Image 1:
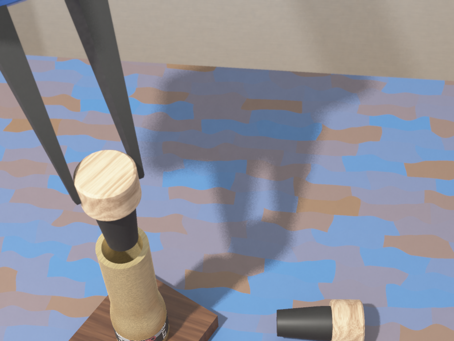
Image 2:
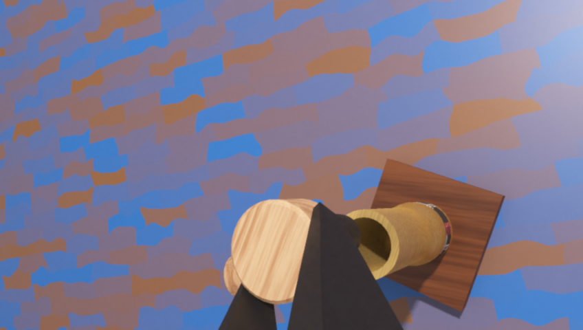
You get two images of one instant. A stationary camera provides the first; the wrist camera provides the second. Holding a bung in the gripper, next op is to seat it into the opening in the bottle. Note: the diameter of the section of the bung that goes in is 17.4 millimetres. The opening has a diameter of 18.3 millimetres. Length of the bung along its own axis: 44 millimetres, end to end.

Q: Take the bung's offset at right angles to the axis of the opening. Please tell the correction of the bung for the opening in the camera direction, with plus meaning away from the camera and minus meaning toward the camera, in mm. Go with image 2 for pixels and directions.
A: -2 mm
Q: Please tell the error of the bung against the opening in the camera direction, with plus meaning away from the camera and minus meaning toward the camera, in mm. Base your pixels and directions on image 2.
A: +2 mm
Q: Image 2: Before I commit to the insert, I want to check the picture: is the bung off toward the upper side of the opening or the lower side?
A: It's off toward the upper side in the picture.
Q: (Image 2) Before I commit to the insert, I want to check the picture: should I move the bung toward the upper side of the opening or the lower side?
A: Move it toward the lower side in the picture.
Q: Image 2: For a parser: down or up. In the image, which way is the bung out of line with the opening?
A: up
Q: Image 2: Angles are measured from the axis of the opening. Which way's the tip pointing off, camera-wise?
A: Away from the camera.
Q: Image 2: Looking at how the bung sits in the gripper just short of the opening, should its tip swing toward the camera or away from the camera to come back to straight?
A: Its tip should swing 2° toward the camera.
